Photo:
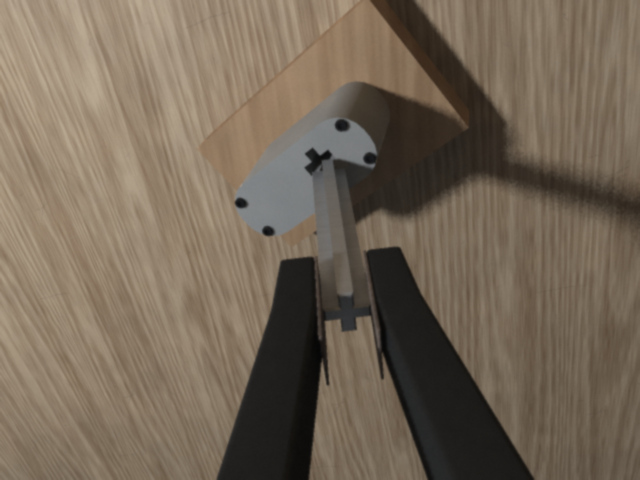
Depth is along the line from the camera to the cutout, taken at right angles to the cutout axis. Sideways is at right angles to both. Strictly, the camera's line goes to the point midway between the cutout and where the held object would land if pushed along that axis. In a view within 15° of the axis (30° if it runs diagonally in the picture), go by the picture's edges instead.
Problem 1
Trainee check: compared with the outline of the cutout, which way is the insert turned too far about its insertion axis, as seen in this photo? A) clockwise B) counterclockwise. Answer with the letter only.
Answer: A

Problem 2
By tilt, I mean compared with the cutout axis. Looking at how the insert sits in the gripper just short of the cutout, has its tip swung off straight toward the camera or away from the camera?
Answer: Its tip has swung 8° away from the camera.

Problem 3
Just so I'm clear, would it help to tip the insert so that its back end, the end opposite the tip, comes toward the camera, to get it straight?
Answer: No

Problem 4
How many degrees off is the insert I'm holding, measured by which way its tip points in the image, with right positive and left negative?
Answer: -12°

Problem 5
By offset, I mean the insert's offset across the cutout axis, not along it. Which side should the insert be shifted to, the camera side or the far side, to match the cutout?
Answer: The camera side, 1.3 mm.

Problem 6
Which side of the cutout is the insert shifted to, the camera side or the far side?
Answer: The far side, 1.3 mm.

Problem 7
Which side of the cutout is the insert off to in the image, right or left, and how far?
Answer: Right, 5.1 mm

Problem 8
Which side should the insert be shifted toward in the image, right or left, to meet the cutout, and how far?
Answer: Left, 5.1 mm

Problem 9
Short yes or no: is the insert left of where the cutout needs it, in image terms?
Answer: No
